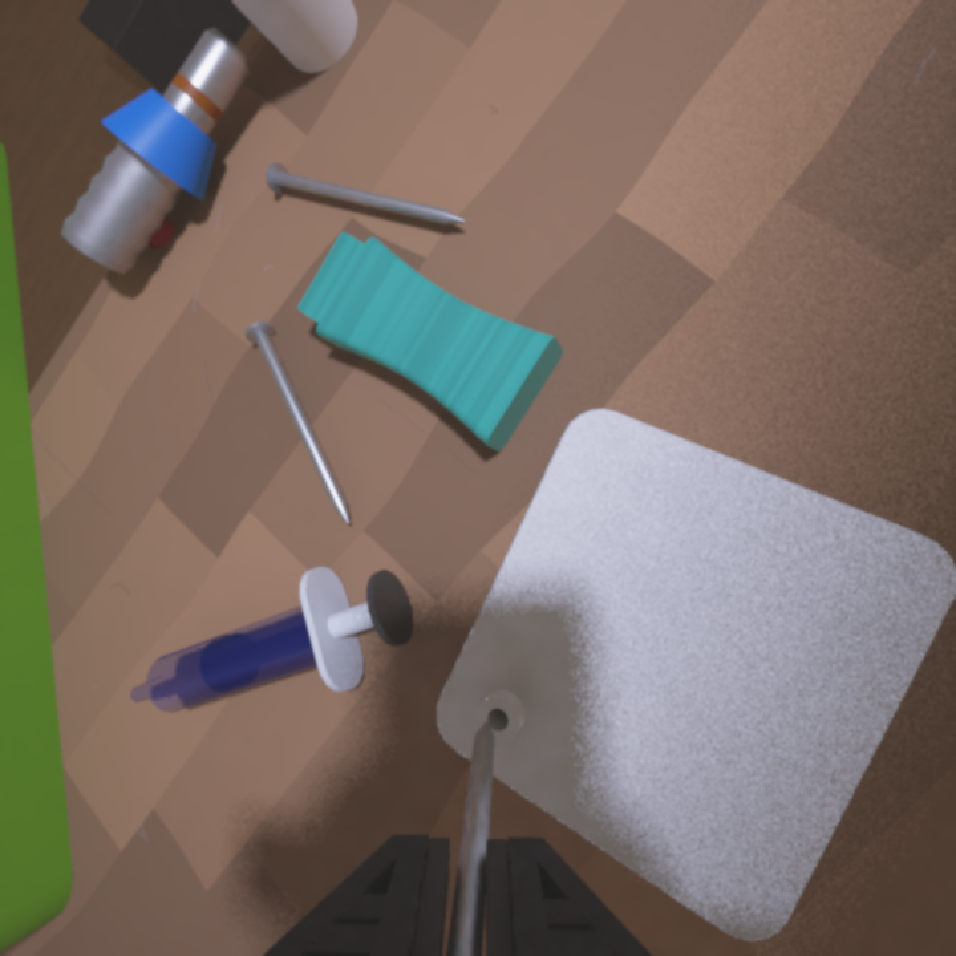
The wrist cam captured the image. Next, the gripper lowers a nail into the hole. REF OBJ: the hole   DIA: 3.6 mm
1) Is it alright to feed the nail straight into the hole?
Not yet. Tilt the nail's back end 14 degrees to the left and 9 degrees toward the top of the picture, pivoting on its tip. Move the nail 0.16 cm to the right. Then guide it straight in.
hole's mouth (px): [497, 719]
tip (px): [485, 723]
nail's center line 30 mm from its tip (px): [473, 859]
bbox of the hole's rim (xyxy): [487, 708, 508, 731]
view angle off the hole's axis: 24 degrees
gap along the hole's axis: 0.13 cm
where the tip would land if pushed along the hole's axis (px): [488, 720]
